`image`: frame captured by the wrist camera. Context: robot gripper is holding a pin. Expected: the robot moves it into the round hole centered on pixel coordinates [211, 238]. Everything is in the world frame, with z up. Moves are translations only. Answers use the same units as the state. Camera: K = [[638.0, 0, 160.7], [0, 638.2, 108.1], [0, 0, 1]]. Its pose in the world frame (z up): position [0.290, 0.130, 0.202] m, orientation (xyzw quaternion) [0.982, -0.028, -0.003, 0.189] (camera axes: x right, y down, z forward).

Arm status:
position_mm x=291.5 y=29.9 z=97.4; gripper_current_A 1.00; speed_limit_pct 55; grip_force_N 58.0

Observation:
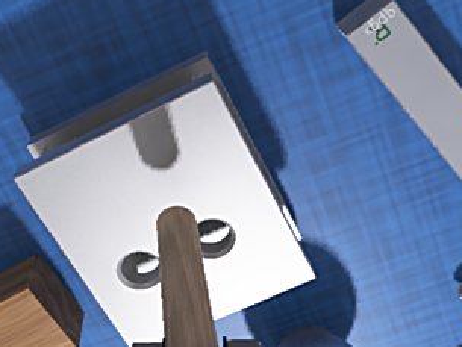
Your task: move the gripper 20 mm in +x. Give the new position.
x=311.5 y=29.9 z=97.4
